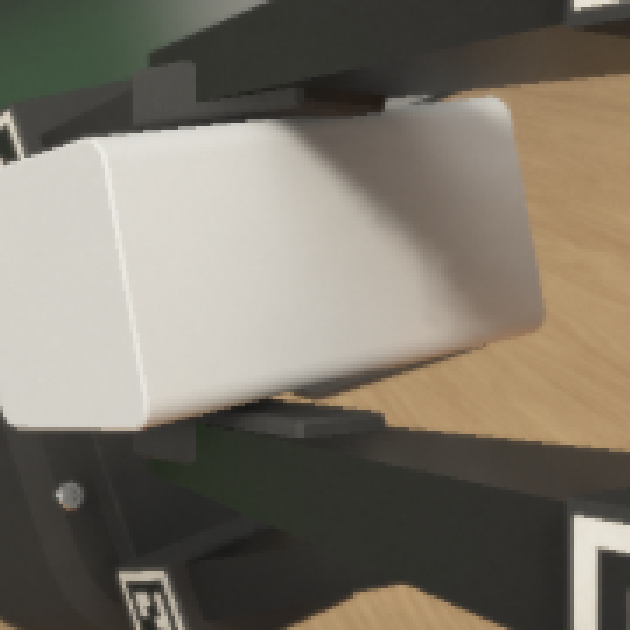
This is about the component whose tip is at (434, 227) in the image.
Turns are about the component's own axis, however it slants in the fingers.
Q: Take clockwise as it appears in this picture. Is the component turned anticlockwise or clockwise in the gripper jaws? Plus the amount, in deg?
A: anticlockwise, 6 degrees

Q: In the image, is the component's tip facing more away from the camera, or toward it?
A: away
